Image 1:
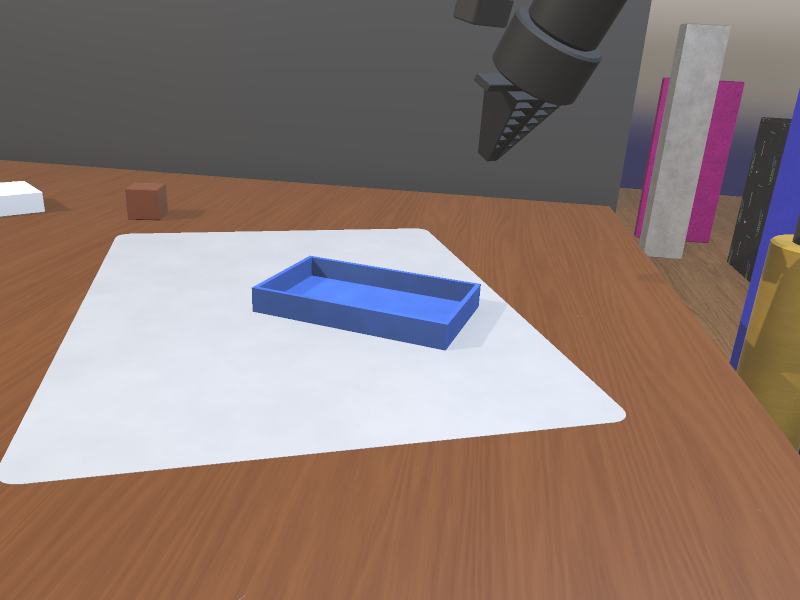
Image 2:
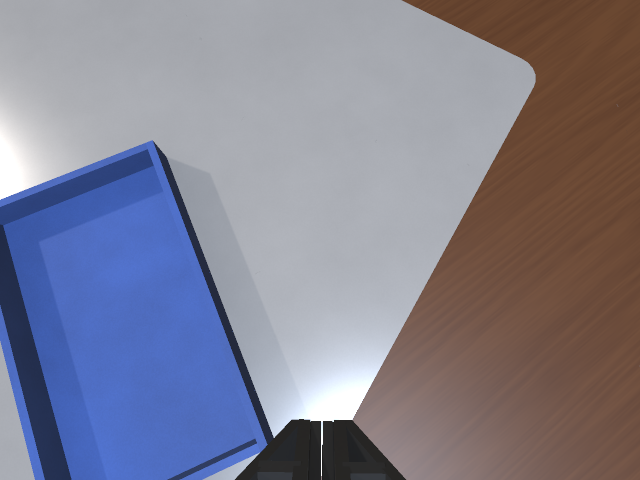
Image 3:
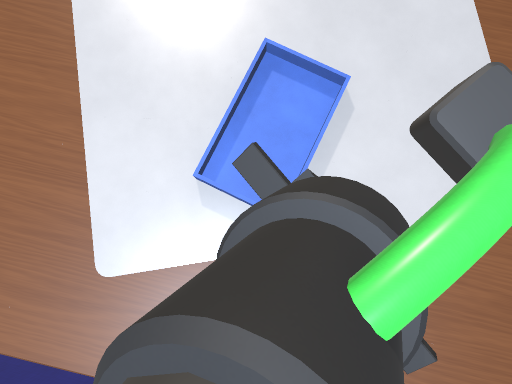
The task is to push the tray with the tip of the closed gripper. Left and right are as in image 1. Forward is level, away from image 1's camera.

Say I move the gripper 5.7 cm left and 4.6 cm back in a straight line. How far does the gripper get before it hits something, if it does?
All the way
